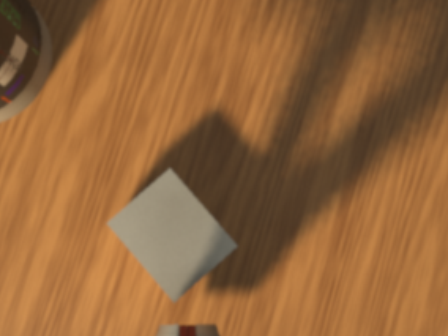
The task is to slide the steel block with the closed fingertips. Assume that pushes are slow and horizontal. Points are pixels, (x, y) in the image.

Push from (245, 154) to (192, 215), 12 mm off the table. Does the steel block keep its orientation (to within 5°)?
Yes.
